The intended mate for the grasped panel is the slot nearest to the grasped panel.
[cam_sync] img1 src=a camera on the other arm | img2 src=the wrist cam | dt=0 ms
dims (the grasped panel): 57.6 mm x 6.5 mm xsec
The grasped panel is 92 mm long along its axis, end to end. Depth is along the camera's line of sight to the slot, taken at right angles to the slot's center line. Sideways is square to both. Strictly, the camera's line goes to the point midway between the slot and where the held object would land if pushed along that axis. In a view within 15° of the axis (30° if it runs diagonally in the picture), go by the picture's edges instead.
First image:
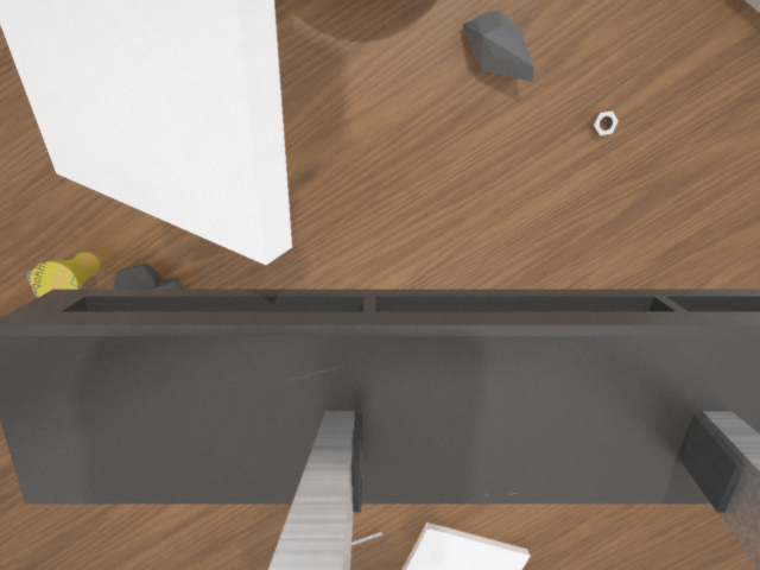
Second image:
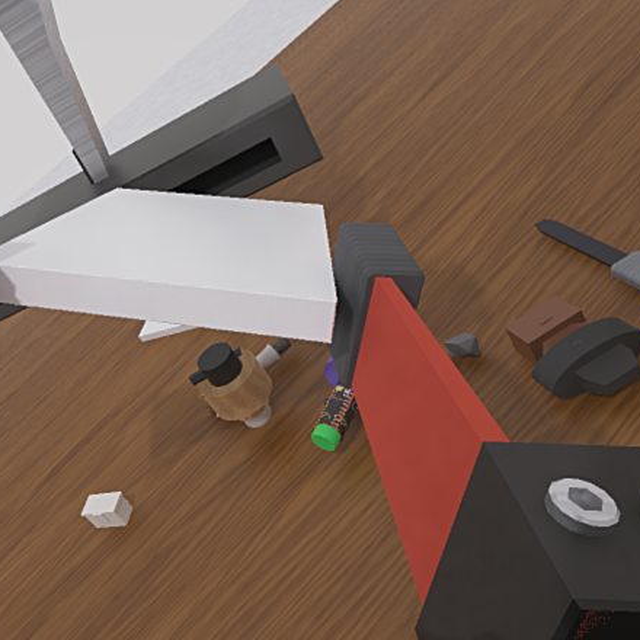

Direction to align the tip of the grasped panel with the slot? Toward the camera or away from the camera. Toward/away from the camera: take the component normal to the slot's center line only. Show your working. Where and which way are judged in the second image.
The second image: tip at (215, 207), slot at (188, 194)
The first image: tip at (163, 207), slot at (218, 303)
Let g be the gap along the axis, d the offset away from the second image's camera, and s the offset to the right in the second image
s ≈ 7.6 mm
In the second image it looks 4.2 mm out along the axis: 0.38 g + 0.92 d - 0.04 s = 4.2
In the first image it looks 19.5 mm out along the axis: 0.94 g + 0.26 d + 0.23 s = 19.5
Solving: g = 19.8 mm, d = -3.3 mm
=> Away
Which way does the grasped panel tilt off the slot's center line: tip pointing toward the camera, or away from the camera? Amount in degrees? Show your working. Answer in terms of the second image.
Tip at (215, 207)
50 mm back along its center line: (186, 244)
If it were straight, that would be at (229, 300)
The difference has a component of 54.9 px toward the camera
At about 4.06 px/mm, that's 54.9 / 4.06 = 13.5 mm
Its back end leans asin(13.5 / 50) = 16° that way, so its tip points away from the camera
=> Away, 16°
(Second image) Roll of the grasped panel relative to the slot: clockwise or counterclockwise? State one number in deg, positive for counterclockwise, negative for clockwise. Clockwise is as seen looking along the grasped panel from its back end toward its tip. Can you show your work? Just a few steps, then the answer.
Across its tip, its midline runs from (116, 199) to (321, 216)
Matched to the slot, that would run from (128, 250) to (312, 160)
So it's rolled about 31° clockwise
=> -31
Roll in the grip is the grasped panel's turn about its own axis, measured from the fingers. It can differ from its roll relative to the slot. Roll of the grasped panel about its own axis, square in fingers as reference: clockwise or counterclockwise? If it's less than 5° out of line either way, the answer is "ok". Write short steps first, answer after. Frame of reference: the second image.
Across its tip, its midline runs from (116, 199) to (321, 216)
Square in the fingers, that would run from (116, 202) to (321, 214)
So it's rolled about 1° clockwise
=> ok
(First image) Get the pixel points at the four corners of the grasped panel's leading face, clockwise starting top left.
(56, 174), (85, 164), (292, 248), (266, 266)
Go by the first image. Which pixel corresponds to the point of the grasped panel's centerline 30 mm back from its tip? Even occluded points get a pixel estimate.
(120, 35)
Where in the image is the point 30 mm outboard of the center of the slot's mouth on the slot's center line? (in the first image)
(200, 152)
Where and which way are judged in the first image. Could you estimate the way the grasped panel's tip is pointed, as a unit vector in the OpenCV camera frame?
[-0.05, 0.79, 0.61]
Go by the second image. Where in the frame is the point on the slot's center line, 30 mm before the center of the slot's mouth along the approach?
(190, 237)
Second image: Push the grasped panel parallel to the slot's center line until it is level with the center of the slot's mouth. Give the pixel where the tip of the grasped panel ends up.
(211, 181)
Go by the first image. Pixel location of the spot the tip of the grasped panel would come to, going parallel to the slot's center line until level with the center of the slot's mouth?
(177, 304)
